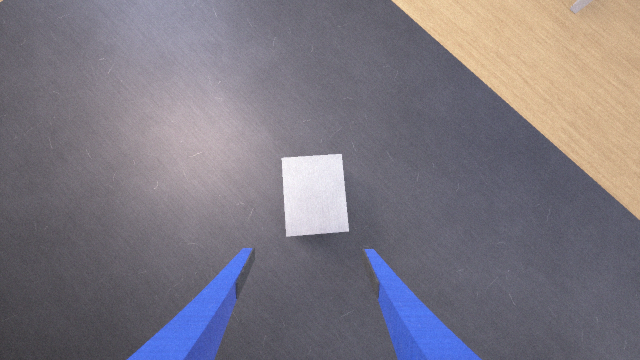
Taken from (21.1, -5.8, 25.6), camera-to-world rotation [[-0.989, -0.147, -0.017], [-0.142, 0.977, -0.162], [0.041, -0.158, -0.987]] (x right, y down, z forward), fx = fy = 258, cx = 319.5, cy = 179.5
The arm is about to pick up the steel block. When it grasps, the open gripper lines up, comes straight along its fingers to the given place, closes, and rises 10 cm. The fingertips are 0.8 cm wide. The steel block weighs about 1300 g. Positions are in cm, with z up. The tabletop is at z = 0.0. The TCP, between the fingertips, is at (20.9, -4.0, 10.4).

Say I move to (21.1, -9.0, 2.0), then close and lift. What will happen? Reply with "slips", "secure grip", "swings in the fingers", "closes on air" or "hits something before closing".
secure grip
